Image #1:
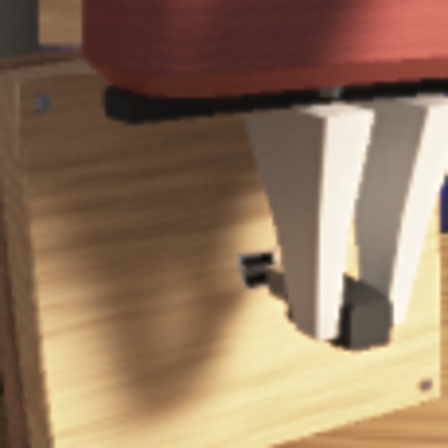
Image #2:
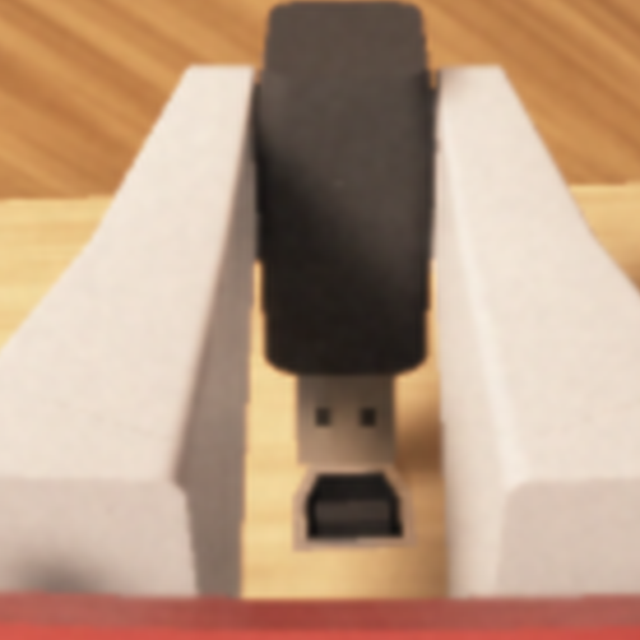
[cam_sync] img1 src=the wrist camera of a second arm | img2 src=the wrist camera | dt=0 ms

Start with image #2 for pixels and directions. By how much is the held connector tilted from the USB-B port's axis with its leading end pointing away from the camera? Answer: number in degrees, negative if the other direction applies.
-2.2

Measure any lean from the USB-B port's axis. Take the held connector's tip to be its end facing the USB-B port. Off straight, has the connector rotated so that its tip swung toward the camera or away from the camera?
Toward the camera

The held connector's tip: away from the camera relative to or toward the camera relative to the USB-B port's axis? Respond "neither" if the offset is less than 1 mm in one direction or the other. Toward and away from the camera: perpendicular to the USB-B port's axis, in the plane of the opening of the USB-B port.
neither
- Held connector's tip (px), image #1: [280, 278]
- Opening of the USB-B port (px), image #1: [258, 270]
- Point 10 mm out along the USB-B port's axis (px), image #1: [279, 280]
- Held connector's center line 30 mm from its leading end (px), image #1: [352, 315]
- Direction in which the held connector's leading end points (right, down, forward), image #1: [-0.63, -0.34, 0.69]
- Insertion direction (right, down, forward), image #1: [-0.63, -0.31, 0.71]
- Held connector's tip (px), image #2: [345, 435]
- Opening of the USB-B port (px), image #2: [352, 505]
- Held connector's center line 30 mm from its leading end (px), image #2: [345, 131]
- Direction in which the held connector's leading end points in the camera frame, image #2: [-0.01, 0.81, 0.59]
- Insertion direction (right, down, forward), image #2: [-0.01, 0.78, 0.62]
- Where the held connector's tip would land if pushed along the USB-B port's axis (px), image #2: [345, 507]
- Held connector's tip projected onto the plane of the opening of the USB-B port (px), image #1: [260, 269]

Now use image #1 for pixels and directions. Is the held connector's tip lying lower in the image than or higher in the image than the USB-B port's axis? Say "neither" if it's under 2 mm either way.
neither

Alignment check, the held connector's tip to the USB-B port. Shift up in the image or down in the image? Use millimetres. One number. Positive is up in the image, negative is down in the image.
-1

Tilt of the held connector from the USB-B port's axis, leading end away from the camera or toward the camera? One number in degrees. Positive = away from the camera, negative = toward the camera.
-1.2
